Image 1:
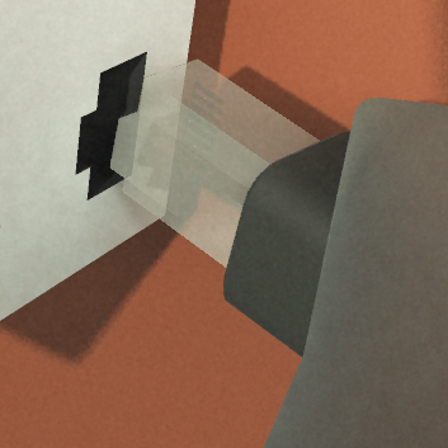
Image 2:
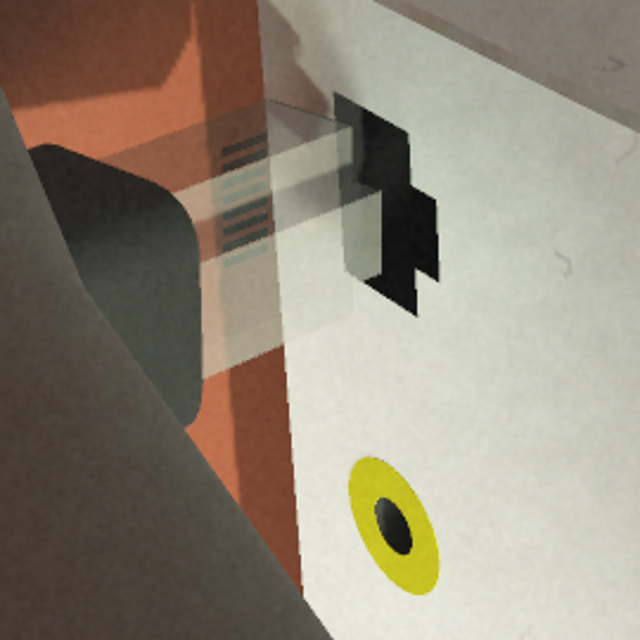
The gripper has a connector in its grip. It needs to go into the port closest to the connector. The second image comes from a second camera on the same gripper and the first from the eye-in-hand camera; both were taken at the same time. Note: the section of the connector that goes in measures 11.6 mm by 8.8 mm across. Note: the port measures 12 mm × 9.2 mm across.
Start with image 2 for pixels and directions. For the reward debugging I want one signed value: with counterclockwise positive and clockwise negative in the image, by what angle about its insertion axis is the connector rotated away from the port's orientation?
3°
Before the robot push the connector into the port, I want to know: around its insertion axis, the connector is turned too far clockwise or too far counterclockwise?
Too far counterclockwise
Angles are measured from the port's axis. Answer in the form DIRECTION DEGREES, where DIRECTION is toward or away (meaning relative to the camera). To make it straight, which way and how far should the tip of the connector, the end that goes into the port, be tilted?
toward 12
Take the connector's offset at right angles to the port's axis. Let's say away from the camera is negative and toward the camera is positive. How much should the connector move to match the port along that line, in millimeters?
+2.3 mm
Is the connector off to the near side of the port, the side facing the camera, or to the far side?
far
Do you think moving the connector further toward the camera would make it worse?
No
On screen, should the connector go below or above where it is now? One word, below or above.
below
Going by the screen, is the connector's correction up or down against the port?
The correction is down on the screen.
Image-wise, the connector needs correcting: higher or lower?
Lower
